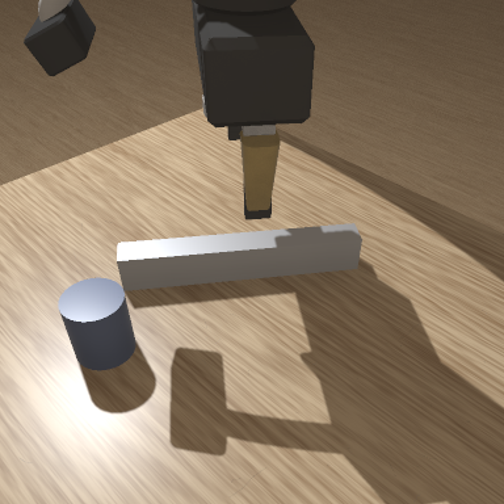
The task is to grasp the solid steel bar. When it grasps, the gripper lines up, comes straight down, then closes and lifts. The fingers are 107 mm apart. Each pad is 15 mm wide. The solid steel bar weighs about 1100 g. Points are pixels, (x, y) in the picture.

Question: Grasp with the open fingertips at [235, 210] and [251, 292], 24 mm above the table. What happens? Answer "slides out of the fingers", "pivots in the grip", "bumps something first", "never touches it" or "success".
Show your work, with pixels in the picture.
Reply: Way in: clear.
The fingers overlap it by 7 mm from their tips.
Width at the pads: 22 mm
Once gripped, the pads press on it head-on.
Weight: about 1100 g
Center of mass: [242, 256], 0 mm horizontally from the middle of where it's gripped
The pads can hold that.
Answer: success
